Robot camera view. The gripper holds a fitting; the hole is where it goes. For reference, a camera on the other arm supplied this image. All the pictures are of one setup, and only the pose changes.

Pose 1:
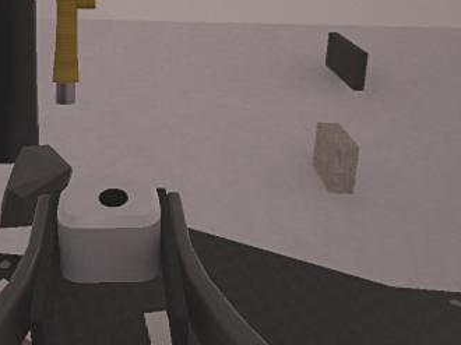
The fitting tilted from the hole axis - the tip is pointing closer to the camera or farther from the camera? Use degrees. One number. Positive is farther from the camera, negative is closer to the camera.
-18
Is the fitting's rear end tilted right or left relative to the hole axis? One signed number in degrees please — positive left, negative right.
-3
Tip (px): x=65, y=103

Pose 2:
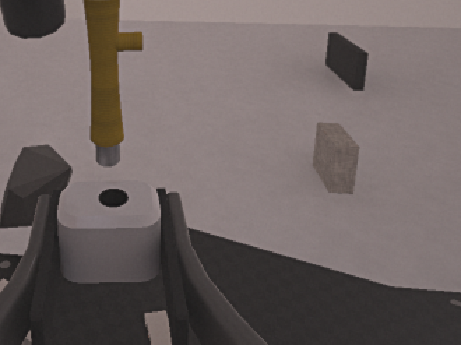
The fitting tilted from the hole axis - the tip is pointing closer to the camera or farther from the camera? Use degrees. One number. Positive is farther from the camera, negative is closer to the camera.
4
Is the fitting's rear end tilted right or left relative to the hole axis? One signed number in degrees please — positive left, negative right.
0
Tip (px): x=108, y=159
